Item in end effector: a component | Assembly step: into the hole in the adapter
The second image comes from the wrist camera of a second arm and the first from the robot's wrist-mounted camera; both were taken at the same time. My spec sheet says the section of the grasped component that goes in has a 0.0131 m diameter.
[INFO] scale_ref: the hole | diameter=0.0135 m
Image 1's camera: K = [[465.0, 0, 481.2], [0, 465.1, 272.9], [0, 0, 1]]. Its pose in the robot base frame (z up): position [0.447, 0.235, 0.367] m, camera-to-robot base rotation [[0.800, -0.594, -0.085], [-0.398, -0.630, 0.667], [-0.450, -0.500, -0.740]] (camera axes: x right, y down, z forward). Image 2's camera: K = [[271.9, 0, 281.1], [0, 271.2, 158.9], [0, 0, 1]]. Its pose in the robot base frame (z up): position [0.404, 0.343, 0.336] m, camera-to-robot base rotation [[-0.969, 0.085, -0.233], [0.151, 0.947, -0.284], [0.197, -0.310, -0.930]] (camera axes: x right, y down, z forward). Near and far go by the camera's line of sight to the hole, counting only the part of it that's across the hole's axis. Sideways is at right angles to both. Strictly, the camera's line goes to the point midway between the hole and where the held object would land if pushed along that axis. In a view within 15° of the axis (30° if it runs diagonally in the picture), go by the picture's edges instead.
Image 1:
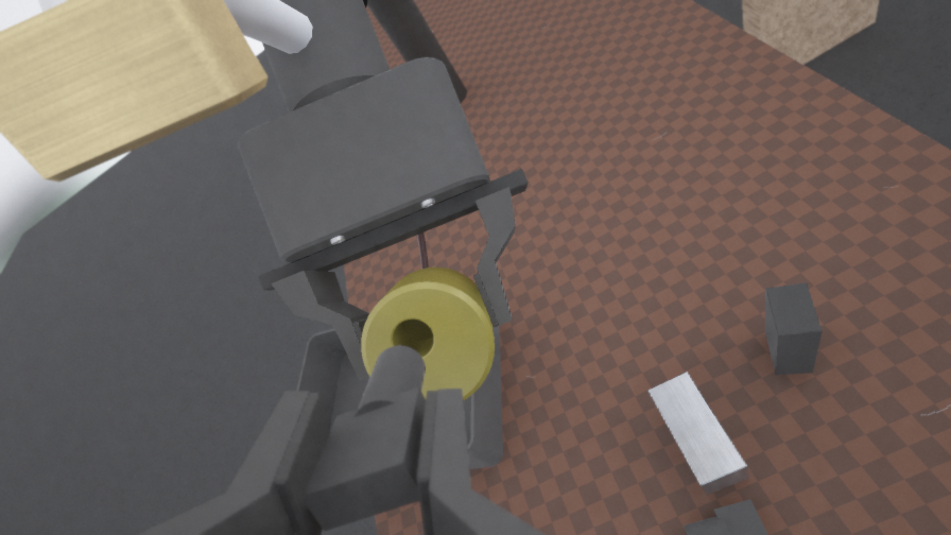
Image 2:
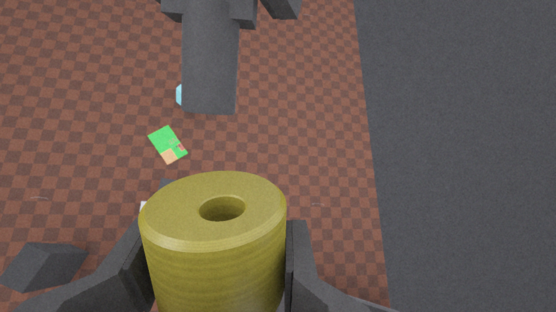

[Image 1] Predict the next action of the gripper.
Swing the component's rear end 4.5° left and 10.3° toward the camera, pivoting on its tip. Move the component 0.0016 m away from the camera. Then slide it straight in.
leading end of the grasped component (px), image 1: (401, 366)
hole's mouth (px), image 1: (412, 339)
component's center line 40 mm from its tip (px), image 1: (367, 482)
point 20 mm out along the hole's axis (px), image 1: (403, 360)
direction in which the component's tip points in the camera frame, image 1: [-0.01, -0.34, 0.94]
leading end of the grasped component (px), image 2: (208, 112)
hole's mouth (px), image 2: (222, 206)
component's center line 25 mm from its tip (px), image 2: (212, 3)
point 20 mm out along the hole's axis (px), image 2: (217, 142)
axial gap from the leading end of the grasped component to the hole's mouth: 0.0283 m
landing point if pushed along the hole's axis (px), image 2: (217, 208)
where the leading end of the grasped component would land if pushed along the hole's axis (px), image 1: (415, 335)
